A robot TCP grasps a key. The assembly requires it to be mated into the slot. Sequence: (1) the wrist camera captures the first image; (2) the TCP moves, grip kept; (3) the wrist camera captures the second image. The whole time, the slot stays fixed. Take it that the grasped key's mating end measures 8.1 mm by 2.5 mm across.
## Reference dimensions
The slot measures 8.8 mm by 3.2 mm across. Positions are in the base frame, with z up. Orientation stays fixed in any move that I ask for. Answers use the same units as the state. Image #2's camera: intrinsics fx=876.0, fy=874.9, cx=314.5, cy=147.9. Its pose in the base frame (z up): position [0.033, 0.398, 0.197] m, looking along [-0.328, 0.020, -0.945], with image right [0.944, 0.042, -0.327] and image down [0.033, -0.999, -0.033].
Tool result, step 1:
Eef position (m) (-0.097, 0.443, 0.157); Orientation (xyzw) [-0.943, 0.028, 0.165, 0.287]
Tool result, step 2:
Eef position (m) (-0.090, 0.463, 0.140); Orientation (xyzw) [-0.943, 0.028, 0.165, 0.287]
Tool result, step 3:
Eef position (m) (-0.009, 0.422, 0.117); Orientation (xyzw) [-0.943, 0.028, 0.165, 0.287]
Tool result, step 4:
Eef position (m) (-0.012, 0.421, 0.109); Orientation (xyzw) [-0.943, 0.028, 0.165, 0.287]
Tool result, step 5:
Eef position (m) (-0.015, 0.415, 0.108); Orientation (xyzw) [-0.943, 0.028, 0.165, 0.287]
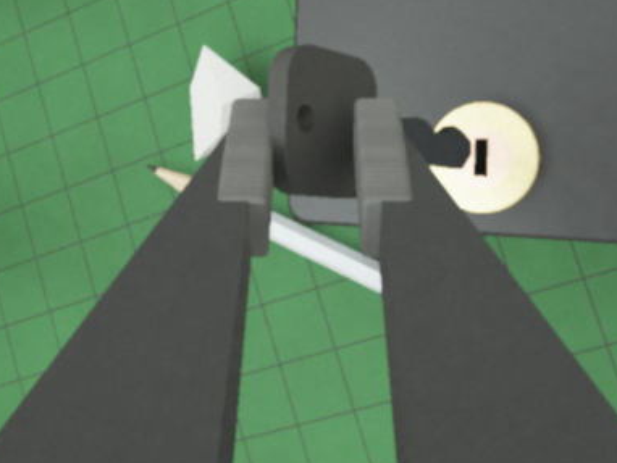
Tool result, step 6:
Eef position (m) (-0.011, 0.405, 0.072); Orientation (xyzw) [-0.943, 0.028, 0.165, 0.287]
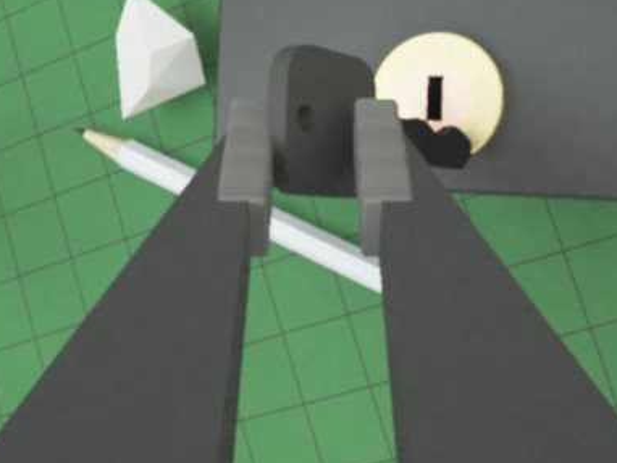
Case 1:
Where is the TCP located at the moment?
(-0.011, 0.405, 0.072)
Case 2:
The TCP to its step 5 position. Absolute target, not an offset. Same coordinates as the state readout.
(-0.015, 0.415, 0.108)
